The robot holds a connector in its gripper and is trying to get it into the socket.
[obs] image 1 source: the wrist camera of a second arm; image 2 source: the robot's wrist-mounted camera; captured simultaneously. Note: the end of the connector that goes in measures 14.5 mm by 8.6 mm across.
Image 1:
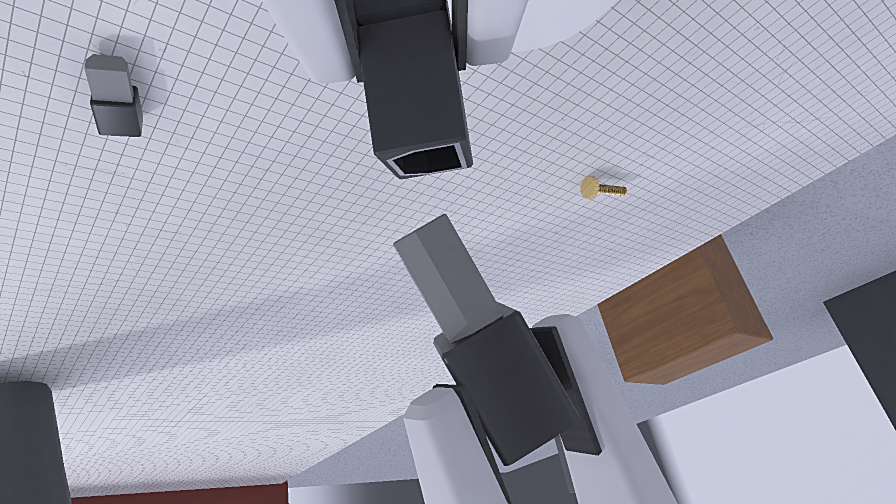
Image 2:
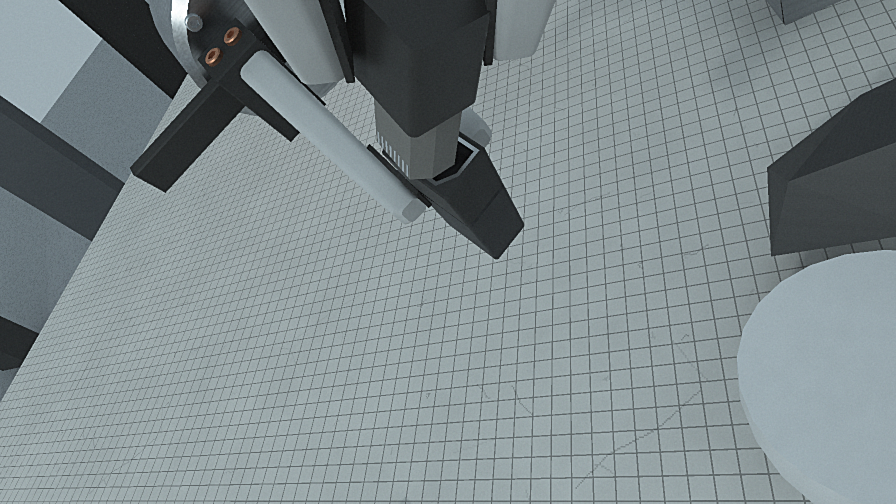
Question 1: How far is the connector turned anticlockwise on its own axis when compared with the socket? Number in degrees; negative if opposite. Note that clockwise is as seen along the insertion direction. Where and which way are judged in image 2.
-10
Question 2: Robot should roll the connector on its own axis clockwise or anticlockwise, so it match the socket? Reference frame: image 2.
anticlockwise
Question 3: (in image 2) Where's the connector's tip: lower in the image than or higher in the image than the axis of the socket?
Lower
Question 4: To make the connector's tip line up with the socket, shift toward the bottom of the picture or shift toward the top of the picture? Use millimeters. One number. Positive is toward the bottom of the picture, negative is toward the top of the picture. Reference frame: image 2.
-4
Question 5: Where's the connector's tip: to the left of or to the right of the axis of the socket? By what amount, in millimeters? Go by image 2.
Left, 1 mm
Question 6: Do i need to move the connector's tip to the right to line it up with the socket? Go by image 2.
Yes
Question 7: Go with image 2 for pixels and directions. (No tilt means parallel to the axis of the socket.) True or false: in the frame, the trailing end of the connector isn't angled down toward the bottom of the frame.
True
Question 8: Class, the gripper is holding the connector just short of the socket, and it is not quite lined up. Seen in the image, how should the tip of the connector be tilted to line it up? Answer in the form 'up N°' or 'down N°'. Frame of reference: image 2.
up 10°
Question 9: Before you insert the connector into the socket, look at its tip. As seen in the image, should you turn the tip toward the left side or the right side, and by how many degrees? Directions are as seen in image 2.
The right side, 20 degrees
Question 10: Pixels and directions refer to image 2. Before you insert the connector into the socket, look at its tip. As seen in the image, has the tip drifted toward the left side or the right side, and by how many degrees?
The left side, 20 degrees
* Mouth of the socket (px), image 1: (428, 162)
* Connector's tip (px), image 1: (416, 229)
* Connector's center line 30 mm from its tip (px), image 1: (512, 396)
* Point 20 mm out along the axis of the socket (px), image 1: (448, 293)
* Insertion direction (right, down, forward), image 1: [-0.15, -0.99, 0.07]
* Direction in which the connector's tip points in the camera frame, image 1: [-0.50, -0.87, -0.05]
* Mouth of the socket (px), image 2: (431, 150)
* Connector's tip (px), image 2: (411, 149)
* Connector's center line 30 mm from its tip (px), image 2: (414, 23)
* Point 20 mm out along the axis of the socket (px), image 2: (395, 101)
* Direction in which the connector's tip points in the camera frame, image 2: [-0.06, 0.42, 0.91]
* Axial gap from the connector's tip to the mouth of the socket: 10 mm
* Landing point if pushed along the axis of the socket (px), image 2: (427, 169)
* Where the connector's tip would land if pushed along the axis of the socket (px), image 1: (407, 168)
